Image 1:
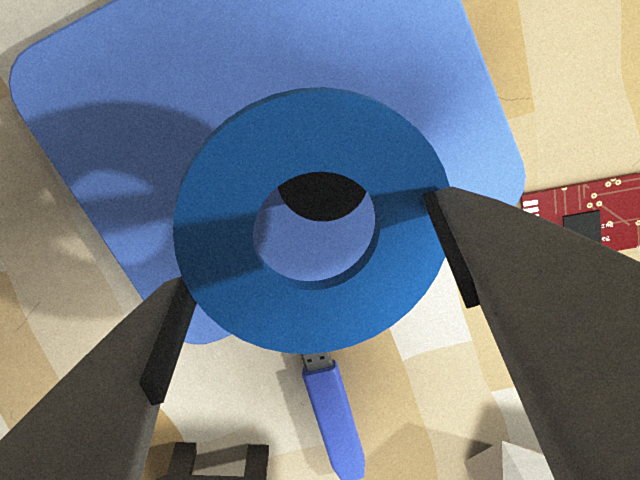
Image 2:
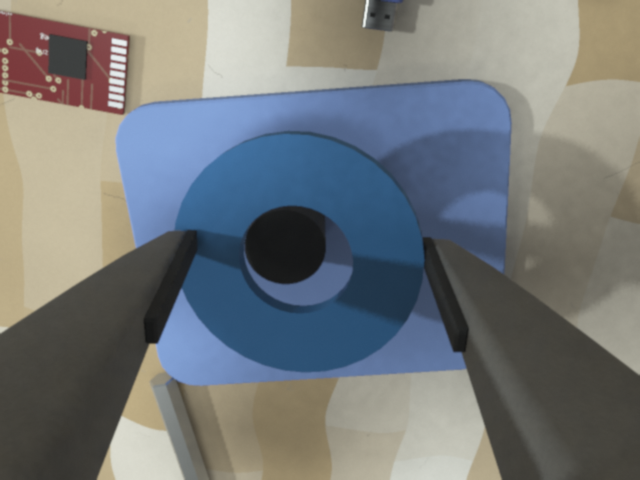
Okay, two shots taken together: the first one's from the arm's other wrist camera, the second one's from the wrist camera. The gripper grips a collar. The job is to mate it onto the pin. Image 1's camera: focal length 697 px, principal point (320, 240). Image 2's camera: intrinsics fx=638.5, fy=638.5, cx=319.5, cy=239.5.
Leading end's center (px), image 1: (314, 225)
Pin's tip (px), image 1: (322, 178)
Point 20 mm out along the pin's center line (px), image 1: (323, 210)
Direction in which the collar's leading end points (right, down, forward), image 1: [-0.17, -0.40, 0.90]
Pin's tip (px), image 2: (285, 248)
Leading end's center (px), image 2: (298, 254)
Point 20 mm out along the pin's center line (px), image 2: (280, 284)
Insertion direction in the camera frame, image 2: [0.00, -0.40, 0.92]
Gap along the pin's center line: 13.6 mm
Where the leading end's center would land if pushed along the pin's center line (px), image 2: (300, 231)
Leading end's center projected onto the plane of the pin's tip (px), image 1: (314, 202)

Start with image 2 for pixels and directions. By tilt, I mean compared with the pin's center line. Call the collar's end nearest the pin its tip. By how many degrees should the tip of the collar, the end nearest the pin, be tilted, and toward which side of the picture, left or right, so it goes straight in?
9° to the left

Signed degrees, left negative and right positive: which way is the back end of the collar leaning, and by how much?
-9°

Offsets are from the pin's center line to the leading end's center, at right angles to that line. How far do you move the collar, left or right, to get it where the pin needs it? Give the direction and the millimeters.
3.4 mm left

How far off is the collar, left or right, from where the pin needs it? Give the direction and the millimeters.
3.4 mm right

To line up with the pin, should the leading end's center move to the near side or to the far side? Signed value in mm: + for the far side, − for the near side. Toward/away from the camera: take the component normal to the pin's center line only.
4.9

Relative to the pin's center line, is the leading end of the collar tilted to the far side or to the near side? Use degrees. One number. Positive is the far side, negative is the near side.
3

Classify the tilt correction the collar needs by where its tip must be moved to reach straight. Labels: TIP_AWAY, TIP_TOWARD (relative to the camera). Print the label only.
TIP_TOWARD

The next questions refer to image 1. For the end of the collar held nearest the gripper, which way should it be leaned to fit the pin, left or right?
left

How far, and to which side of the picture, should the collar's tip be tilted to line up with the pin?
9° to the right

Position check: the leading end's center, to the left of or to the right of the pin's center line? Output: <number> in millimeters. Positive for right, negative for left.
-1.9

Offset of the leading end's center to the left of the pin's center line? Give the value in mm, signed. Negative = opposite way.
1.9
